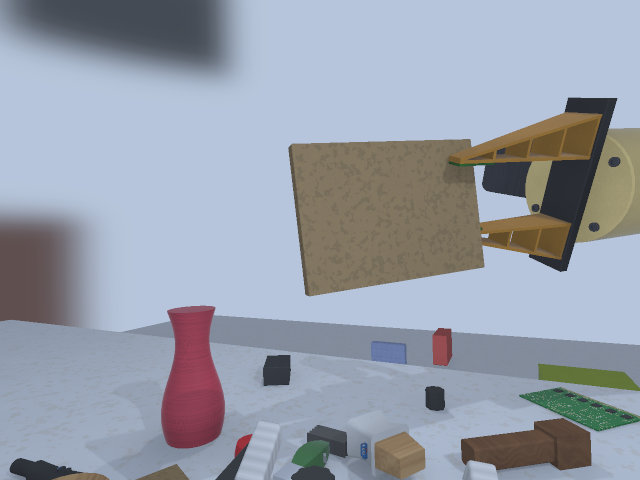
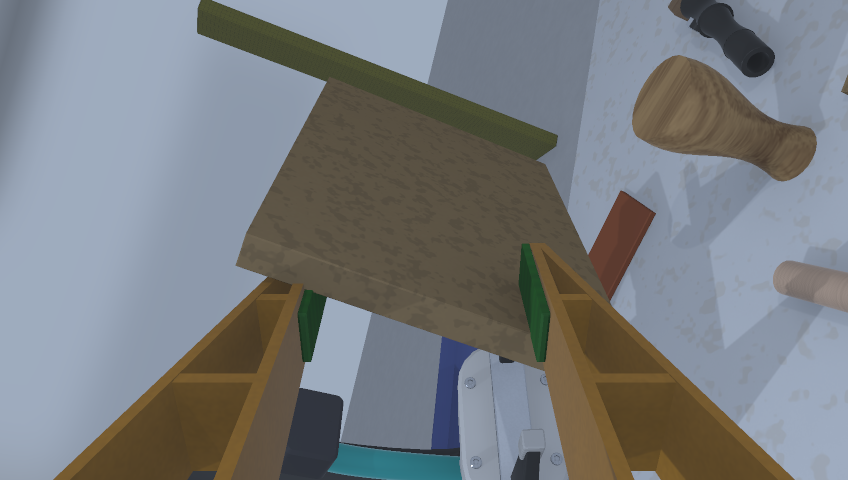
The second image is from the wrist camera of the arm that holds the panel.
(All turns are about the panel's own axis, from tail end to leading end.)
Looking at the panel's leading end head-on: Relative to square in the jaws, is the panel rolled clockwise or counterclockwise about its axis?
Counterclockwise
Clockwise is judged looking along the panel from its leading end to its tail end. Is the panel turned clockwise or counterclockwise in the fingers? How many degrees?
Counterclockwise, 23 degrees
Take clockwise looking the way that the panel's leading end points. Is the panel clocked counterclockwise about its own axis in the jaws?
No
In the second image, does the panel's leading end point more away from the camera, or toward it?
Away
